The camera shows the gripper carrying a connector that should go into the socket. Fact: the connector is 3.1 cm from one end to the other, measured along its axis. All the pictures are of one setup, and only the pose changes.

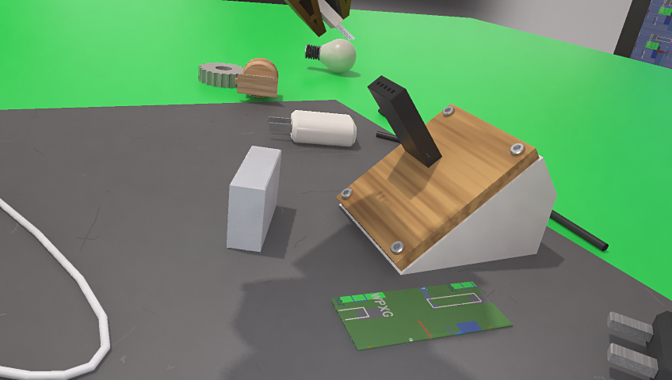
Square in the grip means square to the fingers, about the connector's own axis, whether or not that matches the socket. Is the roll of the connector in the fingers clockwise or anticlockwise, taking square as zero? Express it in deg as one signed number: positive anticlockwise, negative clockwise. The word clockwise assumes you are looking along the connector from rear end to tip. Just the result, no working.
-8

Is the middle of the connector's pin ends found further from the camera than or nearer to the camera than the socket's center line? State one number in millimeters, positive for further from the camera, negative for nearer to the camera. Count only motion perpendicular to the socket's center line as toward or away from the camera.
4.8
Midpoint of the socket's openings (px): [385, 87]

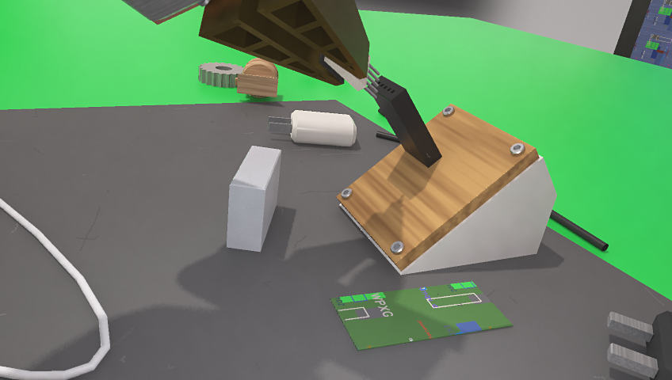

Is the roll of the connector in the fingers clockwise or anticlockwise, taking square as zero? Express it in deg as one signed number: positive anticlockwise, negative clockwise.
3

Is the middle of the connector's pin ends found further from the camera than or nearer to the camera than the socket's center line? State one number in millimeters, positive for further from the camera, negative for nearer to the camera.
-9.8
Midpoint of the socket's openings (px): [385, 87]

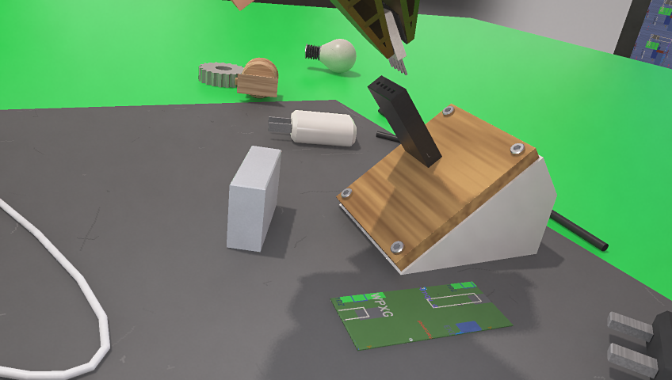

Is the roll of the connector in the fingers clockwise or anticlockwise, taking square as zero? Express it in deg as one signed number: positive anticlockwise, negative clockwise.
0

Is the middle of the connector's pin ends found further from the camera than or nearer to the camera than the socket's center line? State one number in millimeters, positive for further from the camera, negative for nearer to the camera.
2.3
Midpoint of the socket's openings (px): [385, 87]

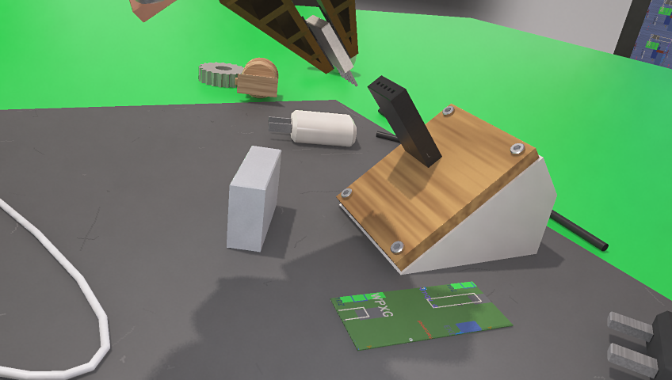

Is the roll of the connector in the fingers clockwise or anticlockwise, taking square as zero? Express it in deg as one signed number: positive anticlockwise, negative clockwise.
12

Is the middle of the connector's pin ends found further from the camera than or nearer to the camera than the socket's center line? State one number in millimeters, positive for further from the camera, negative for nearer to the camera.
-7.3
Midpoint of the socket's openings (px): [385, 87]

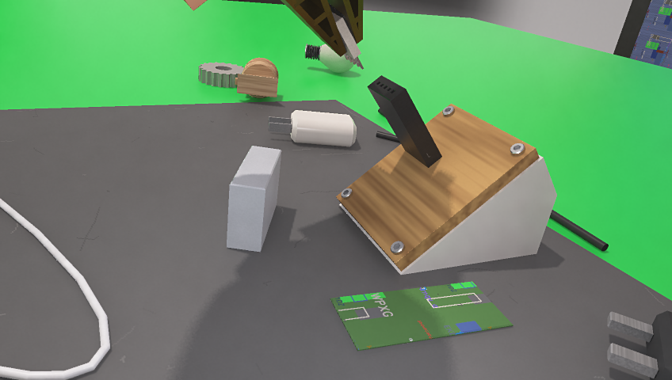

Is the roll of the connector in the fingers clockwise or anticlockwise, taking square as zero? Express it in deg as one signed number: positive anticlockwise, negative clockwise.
3

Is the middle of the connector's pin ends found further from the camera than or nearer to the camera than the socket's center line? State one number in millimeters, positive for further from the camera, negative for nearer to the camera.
26.2
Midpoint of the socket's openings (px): [385, 87]

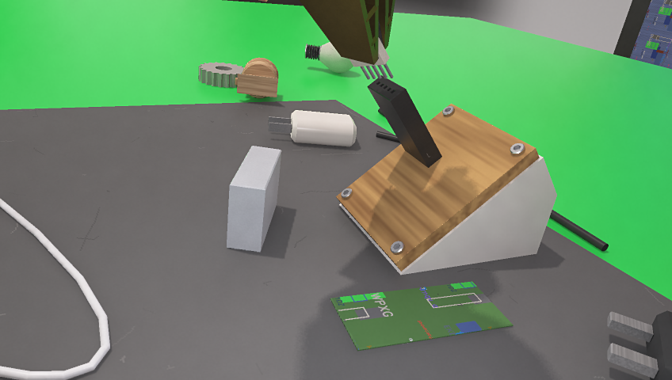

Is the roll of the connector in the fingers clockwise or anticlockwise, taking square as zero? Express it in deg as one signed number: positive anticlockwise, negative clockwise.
0

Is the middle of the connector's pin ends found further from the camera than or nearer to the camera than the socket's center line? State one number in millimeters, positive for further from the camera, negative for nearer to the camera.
0.2
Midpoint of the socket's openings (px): [385, 87]

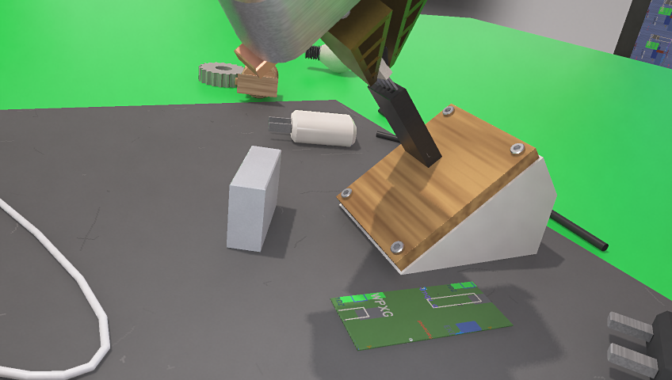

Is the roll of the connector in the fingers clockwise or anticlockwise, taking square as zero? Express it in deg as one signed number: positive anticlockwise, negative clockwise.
6

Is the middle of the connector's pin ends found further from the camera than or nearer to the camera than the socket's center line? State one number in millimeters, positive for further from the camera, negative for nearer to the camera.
-2.2
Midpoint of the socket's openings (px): [385, 87]

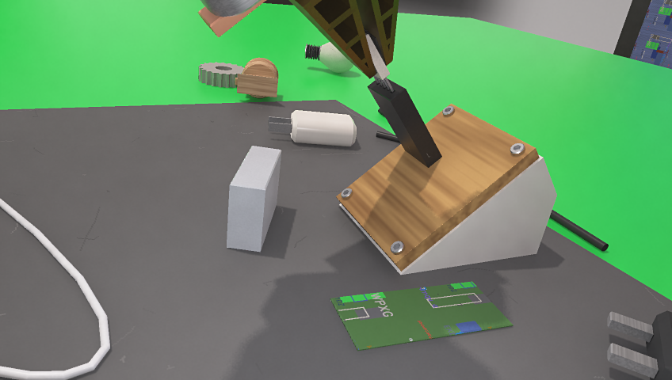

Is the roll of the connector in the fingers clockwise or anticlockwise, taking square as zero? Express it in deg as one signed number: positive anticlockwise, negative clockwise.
0

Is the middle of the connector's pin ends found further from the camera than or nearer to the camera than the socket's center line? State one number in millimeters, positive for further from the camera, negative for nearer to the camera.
0.0
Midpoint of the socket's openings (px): [385, 87]
